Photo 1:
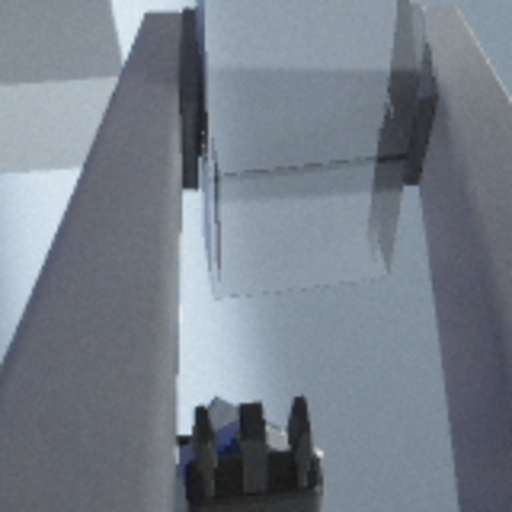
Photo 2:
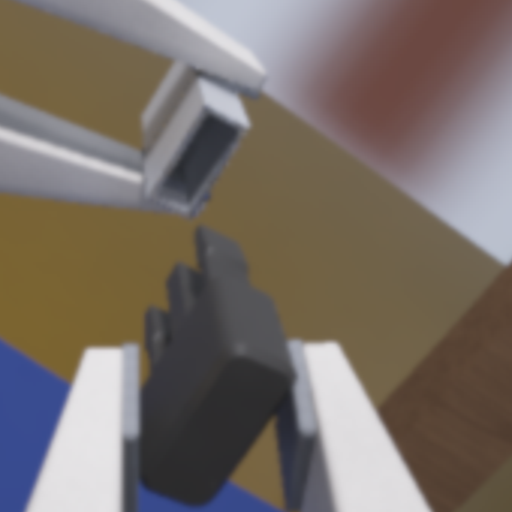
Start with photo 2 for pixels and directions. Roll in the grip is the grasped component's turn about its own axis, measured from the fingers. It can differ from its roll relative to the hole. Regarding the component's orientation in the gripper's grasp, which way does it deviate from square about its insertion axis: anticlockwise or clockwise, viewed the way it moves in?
Clockwise
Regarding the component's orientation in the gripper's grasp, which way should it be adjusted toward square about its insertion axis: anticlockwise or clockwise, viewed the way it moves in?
Anticlockwise
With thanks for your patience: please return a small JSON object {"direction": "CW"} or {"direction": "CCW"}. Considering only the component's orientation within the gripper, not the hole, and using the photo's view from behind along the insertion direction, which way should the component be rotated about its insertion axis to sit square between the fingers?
{"direction": "CCW"}
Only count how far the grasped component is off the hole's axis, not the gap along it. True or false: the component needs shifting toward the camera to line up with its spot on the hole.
True
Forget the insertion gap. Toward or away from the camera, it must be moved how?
Toward the camera
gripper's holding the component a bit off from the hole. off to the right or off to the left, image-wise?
to the left
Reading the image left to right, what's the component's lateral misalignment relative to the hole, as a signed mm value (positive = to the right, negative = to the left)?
-4 mm
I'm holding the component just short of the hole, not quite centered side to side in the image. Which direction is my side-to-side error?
Leftward.
